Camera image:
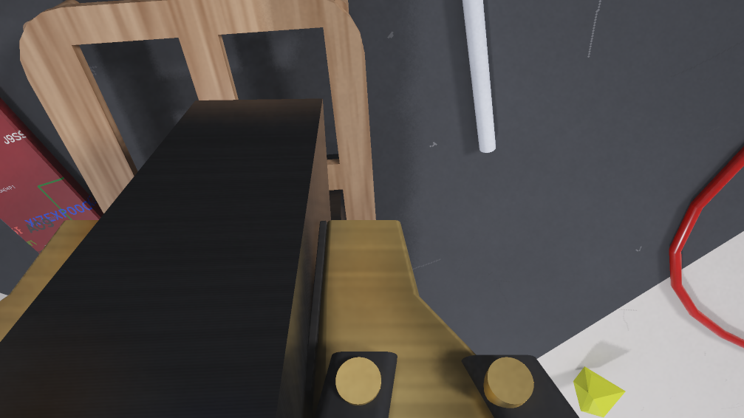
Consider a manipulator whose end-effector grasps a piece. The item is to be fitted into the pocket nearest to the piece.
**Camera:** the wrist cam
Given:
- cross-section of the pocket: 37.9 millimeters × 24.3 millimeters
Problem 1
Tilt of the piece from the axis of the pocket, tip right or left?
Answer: Right
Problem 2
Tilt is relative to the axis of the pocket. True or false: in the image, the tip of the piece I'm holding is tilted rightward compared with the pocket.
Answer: True
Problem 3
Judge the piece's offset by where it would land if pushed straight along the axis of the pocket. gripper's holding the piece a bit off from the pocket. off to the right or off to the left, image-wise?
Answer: to the right
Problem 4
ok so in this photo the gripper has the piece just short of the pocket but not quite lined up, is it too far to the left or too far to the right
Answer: too far to the right
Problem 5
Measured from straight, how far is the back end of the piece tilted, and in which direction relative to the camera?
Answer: 4°, toward the camera
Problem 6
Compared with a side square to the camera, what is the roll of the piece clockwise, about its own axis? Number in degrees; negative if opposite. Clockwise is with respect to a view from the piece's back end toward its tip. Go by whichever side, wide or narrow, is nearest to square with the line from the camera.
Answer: -20
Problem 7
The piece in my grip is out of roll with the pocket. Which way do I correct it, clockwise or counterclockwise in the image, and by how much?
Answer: Counterclockwise, by 3°.
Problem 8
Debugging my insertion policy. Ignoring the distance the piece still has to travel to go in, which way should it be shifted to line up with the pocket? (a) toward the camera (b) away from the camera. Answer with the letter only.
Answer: a
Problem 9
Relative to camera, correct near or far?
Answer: Near
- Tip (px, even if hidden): (272, 183)
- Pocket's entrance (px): (285, 106)
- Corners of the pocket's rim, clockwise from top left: (217, 34), (323, 27), (339, 163), (254, 170)
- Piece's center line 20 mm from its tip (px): (255, 244)
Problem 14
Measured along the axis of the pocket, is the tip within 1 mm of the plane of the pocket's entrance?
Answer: No
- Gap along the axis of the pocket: 31.0 mm
